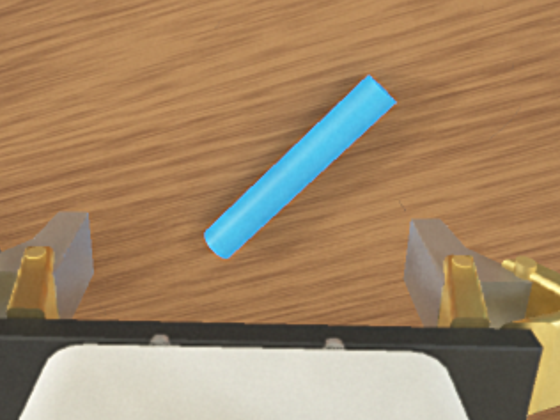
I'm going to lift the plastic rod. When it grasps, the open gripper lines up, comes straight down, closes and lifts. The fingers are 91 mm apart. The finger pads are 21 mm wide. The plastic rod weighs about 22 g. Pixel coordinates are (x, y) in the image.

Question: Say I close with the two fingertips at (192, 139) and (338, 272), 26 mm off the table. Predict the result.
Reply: The fingers miss it, and close on air.
